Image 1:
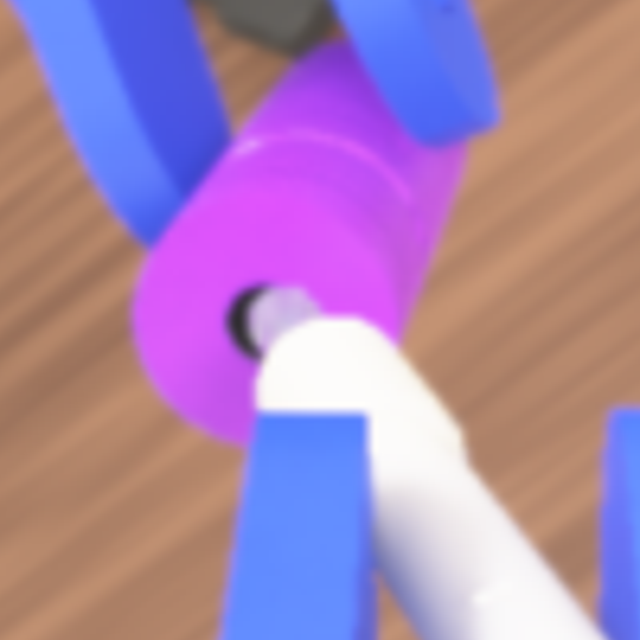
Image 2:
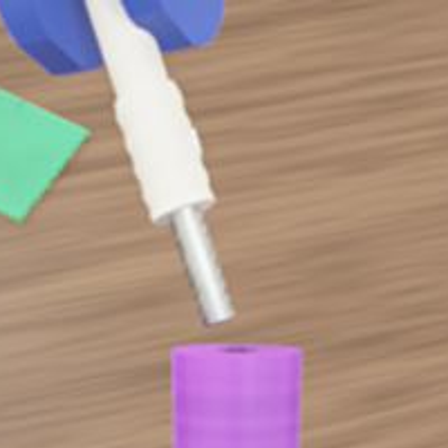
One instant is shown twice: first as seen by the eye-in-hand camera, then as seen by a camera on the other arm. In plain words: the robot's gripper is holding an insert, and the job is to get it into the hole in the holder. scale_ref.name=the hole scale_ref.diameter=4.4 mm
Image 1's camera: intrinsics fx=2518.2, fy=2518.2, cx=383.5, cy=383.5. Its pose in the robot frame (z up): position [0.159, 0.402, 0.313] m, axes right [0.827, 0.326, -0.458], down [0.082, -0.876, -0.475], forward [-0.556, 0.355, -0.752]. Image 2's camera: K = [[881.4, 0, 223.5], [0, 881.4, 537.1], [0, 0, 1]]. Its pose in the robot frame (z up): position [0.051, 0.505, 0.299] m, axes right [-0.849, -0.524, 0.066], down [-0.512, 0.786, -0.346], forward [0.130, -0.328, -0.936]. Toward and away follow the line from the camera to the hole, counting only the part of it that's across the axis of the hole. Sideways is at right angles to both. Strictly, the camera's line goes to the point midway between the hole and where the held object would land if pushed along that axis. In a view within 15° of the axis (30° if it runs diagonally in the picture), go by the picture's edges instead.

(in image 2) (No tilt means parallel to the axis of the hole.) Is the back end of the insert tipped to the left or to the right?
left

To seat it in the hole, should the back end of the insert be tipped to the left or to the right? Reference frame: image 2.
right

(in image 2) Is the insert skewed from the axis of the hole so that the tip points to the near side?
Yes

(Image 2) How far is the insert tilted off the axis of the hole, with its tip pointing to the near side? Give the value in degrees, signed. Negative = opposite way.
8

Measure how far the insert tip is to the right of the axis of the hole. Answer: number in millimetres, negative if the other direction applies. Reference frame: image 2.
-1.9

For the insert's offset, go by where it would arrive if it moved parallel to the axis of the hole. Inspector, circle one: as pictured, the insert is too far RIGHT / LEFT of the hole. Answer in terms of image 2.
Left

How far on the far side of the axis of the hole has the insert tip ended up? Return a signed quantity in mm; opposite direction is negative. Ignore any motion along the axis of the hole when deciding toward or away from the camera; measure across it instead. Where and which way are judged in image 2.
-0.6

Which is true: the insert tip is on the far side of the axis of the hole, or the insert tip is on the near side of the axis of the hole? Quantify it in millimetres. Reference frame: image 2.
0.6 mm to the near side
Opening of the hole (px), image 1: x=265, y=323
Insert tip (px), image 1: x=282, y=319
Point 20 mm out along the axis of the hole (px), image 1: x=199, y=444
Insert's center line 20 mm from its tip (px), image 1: x=365, y=436
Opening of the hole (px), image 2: x=236, y=350
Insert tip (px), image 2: x=220, y=322
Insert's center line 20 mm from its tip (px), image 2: x=162, y=147
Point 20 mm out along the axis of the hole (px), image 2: x=237, y=164
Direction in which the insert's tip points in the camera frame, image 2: [0.32, 0.94, 0.15]
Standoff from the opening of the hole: 3.3 mm
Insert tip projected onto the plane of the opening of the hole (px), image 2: x=220, y=351
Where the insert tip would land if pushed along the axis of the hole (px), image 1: x=291, y=302

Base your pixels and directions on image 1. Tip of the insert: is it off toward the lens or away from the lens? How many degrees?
Away from the lens, 10°

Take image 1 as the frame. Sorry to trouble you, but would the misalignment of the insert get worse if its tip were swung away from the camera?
Yes

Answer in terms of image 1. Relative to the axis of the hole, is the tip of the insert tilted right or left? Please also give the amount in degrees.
18° left
